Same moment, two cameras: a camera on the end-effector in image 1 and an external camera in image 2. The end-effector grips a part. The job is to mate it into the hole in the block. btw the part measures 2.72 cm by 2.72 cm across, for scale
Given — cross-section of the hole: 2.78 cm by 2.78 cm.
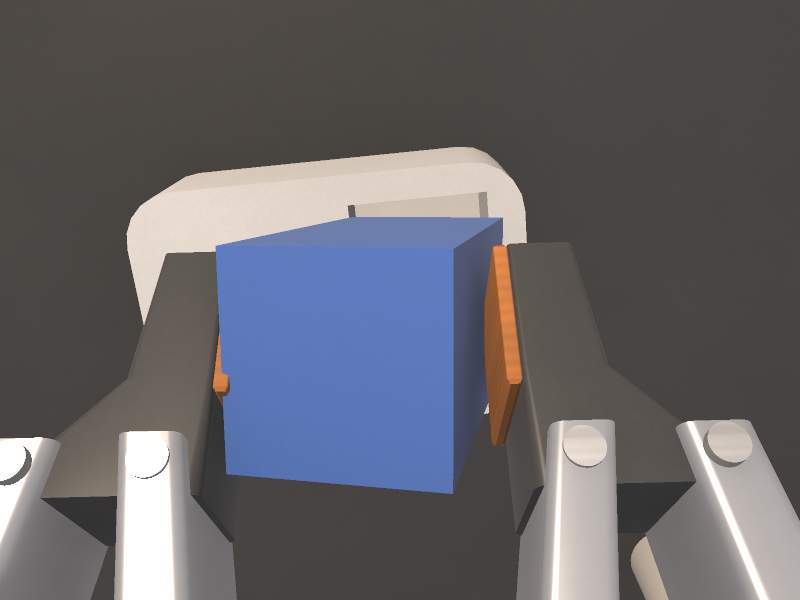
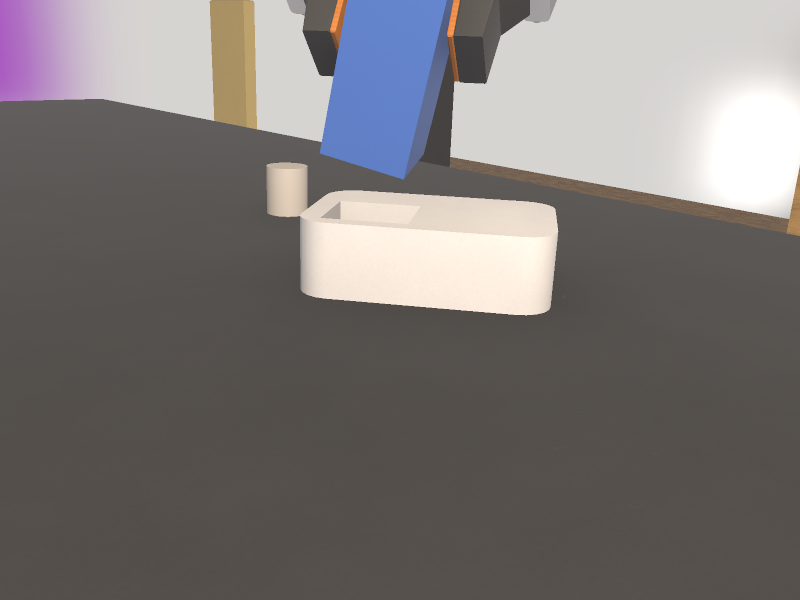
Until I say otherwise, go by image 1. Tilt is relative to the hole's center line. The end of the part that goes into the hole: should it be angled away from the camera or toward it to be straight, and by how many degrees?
Toward the camera, 10°

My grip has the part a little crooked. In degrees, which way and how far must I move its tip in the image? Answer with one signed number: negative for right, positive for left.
12°

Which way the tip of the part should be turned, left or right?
It should be turned to the left.

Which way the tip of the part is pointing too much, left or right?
It points too much to the right.

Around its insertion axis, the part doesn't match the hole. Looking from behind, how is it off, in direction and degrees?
Clockwise by 4°

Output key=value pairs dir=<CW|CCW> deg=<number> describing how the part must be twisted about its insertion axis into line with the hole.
dir=CCW deg=4

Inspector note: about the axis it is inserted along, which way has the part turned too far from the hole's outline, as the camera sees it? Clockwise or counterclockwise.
clockwise
